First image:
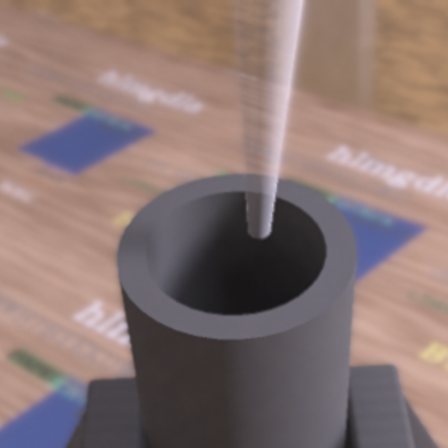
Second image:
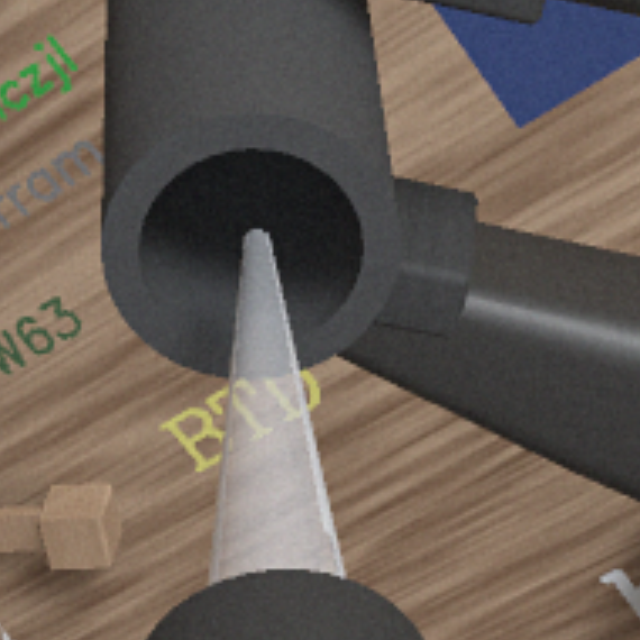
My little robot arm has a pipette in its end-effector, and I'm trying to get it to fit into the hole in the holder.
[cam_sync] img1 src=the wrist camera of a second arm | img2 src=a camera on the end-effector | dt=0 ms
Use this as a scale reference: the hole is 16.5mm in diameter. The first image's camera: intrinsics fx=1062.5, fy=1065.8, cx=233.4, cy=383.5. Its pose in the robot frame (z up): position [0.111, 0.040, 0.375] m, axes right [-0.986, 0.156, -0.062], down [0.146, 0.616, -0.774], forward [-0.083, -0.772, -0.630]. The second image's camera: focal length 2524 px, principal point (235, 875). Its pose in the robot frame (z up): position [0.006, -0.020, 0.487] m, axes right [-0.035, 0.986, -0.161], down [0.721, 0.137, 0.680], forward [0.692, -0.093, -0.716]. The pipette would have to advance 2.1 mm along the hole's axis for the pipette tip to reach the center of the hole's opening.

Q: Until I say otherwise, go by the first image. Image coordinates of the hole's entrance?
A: (236, 250)
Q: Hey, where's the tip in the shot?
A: (259, 231)
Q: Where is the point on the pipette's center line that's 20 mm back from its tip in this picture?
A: (267, 27)
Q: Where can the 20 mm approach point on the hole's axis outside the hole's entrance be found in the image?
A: (226, 56)
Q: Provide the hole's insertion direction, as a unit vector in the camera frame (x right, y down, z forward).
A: [0.04, 0.64, 0.76]
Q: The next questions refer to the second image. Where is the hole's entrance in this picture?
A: (251, 251)
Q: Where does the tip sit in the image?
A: (256, 241)
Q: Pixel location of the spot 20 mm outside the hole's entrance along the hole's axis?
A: (260, 406)
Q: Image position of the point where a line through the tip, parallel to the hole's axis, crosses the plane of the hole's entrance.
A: (255, 226)
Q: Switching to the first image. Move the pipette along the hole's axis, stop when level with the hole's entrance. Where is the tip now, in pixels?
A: (259, 248)
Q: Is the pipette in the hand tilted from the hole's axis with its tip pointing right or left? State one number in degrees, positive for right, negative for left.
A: -3
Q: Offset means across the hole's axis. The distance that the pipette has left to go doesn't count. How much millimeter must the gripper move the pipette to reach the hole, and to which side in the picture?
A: 2.1 mm to the left
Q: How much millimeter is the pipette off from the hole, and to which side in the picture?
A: 2.1 mm to the right
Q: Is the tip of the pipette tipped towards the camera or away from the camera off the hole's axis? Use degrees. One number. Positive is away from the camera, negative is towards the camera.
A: -1
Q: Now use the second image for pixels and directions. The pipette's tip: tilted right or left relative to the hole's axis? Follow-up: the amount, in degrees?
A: 0 deg
